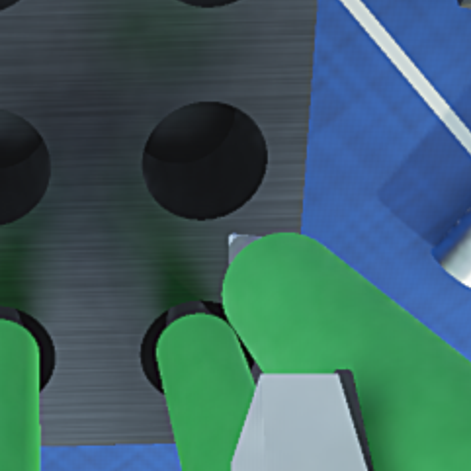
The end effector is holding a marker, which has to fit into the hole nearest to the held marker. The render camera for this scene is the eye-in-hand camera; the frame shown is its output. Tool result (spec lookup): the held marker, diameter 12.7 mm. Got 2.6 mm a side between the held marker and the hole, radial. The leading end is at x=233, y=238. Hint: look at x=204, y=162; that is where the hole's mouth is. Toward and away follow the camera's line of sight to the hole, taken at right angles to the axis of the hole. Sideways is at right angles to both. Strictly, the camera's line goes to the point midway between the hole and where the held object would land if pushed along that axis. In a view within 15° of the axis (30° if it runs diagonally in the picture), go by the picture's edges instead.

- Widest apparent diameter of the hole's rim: 127 px
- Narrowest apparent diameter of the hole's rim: 117 px
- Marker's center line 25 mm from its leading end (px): x=282, y=291
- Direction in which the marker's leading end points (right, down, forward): [-0.02, -0.22, 0.98]
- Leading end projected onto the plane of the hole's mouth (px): x=210, y=188
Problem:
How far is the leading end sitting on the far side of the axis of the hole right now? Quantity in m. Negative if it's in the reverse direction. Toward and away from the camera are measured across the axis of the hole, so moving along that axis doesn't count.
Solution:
0.0041
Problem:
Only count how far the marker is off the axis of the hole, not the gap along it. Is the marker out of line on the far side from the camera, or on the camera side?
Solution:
On the far side from the camera, 4.1 mm.
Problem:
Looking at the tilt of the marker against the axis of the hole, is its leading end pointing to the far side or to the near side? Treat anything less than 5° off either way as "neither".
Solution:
Far side
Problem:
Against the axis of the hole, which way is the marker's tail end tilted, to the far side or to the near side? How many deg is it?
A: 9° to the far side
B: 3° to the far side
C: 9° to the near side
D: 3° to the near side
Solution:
C
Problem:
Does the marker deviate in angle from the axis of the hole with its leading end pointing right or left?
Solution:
Left
